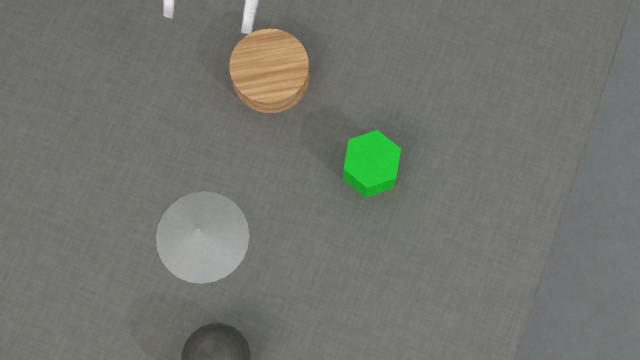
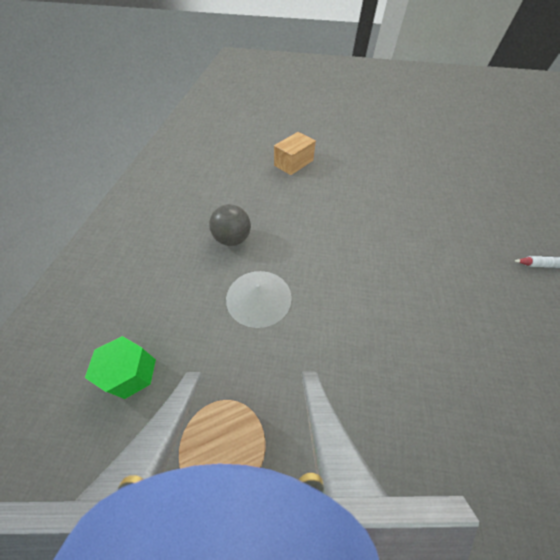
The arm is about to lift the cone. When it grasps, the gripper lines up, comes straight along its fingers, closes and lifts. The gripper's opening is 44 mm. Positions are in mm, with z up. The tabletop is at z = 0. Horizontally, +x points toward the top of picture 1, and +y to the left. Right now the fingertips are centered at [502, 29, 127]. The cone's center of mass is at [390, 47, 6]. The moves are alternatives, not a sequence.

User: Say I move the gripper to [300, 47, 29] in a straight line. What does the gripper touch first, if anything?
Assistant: The ball

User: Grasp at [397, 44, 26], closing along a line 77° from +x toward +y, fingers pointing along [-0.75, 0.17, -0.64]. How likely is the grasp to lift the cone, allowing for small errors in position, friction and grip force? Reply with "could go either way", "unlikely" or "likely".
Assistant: unlikely

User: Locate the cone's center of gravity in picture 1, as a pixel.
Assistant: [201, 235]

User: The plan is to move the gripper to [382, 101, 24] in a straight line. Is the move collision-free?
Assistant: Yes

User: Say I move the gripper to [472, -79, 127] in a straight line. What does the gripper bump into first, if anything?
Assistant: Nothing
